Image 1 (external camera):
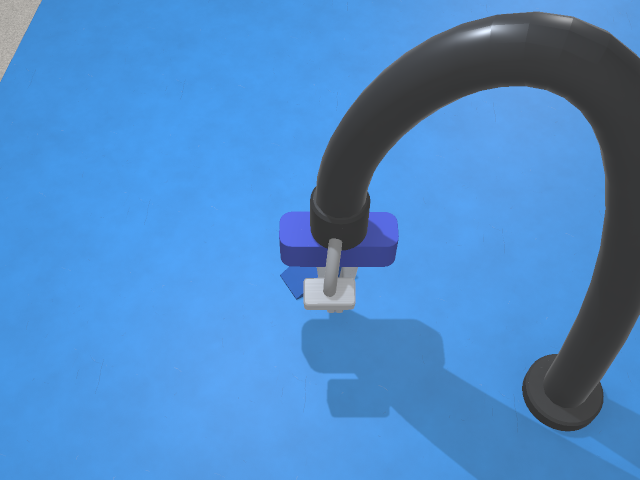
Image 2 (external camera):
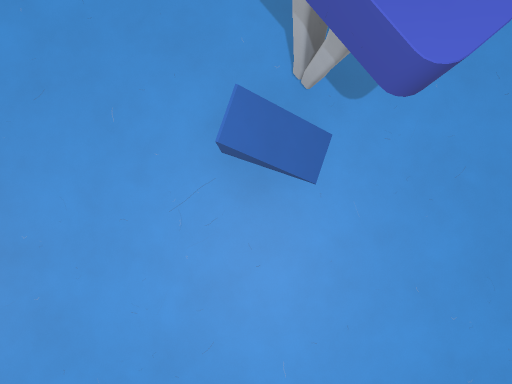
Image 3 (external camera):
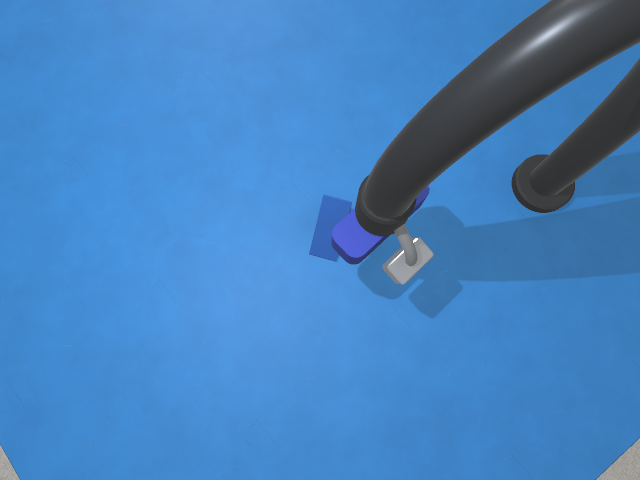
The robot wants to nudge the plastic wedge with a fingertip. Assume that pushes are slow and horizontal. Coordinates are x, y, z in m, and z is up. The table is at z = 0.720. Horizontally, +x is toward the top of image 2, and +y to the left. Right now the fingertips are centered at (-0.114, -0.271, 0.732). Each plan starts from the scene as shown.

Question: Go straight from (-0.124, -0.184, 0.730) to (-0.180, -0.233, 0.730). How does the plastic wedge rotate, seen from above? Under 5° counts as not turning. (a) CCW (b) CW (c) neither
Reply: a

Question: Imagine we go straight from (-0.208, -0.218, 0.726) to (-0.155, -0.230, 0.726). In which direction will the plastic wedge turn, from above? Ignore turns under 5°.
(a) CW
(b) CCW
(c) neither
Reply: a

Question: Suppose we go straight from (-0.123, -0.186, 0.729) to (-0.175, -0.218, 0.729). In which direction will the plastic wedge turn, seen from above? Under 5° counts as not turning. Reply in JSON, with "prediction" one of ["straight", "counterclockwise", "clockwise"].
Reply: {"prediction": "counterclockwise"}

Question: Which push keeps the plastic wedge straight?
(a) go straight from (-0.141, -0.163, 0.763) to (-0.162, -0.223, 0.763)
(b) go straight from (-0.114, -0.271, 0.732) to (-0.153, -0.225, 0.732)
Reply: (a)

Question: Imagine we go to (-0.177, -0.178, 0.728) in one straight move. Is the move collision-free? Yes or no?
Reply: No

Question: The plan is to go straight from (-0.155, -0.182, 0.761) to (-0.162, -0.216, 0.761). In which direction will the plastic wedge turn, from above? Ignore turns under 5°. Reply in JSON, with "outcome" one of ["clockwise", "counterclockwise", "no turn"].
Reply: {"outcome": "no turn"}
